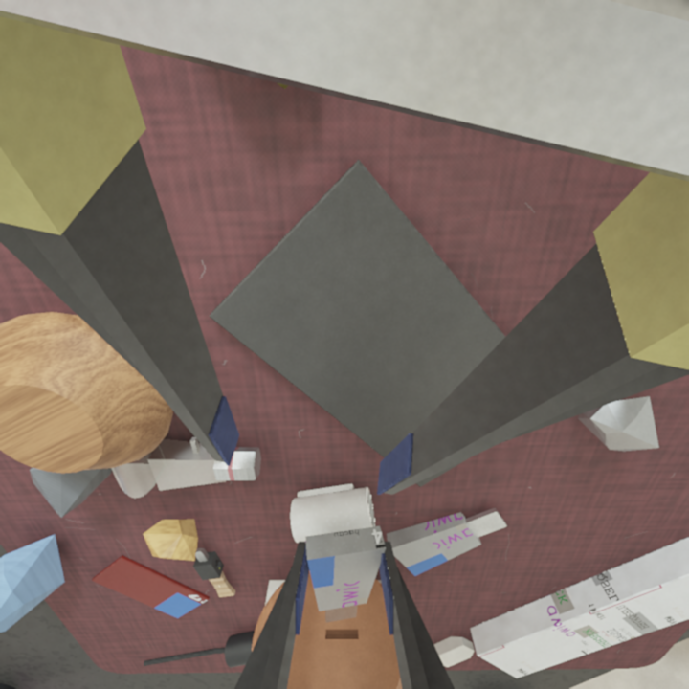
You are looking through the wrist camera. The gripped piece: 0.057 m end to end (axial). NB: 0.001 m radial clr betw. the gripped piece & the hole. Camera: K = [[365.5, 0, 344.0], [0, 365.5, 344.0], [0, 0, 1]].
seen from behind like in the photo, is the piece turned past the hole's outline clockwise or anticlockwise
anticlockwise
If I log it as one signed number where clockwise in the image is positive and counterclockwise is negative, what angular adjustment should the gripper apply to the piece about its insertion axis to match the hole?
10°
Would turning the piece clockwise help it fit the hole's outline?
Yes.
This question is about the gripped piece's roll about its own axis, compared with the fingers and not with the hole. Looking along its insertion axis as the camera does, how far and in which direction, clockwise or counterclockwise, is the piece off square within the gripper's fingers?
It's 10° counterclockwise off square in the fingers.
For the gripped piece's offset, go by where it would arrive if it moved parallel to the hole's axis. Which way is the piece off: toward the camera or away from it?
Toward the camera, 1.5 mm.
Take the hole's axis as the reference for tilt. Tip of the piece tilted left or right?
Left
